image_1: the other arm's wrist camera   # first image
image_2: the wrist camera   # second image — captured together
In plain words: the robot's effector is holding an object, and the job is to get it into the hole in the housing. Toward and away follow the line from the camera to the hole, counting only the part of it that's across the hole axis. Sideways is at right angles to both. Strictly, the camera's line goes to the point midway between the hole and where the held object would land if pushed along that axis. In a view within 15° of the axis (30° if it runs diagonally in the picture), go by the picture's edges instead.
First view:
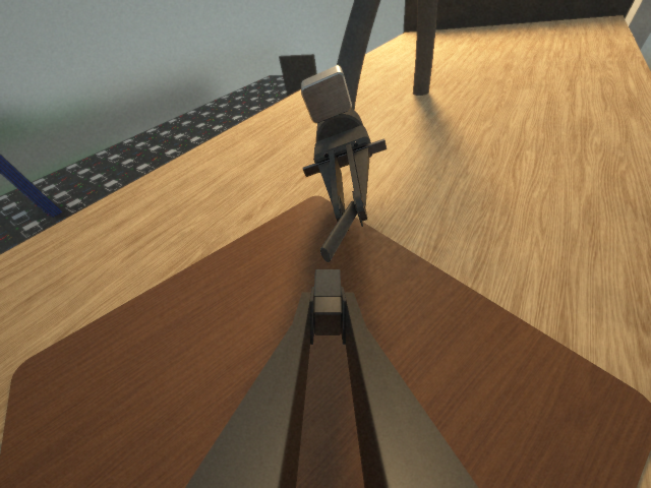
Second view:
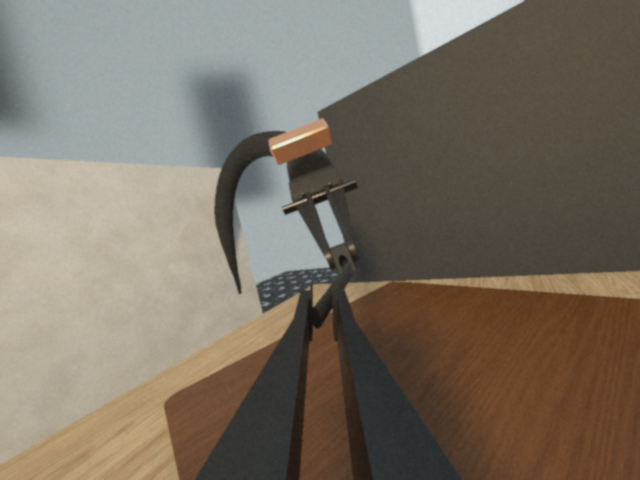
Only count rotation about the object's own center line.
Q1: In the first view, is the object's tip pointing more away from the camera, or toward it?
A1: toward
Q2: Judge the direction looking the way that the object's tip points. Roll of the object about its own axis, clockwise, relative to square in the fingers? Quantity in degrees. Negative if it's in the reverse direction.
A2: -1.5
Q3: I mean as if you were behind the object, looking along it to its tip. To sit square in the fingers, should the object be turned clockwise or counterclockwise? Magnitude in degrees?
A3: 1.5° clockwise
